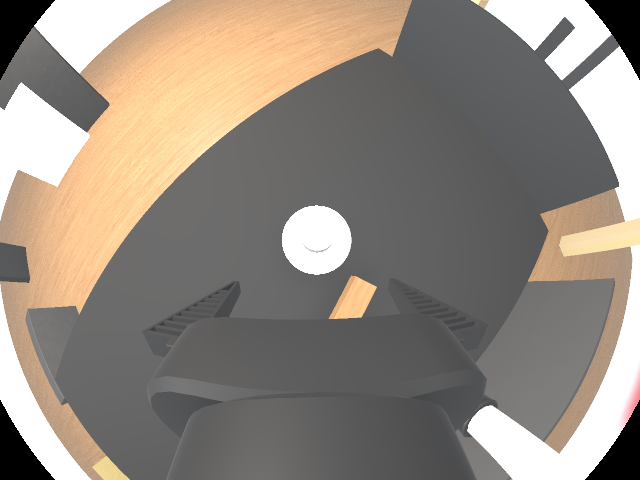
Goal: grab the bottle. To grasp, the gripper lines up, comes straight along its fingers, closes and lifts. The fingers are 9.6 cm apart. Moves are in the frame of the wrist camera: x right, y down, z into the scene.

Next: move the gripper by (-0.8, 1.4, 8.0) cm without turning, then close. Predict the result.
The fingers miss it, and close on air.
